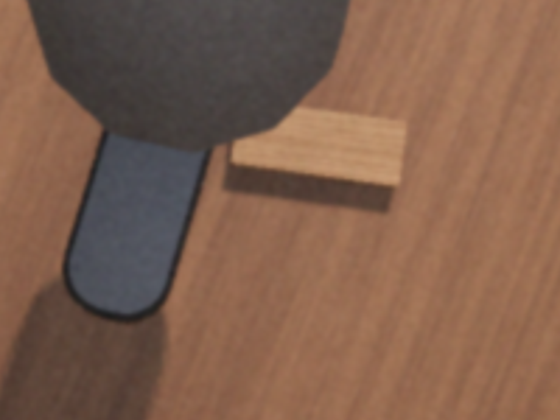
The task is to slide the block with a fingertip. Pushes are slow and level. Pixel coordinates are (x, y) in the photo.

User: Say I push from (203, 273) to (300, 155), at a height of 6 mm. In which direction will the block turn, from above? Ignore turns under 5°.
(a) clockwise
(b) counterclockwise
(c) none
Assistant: a
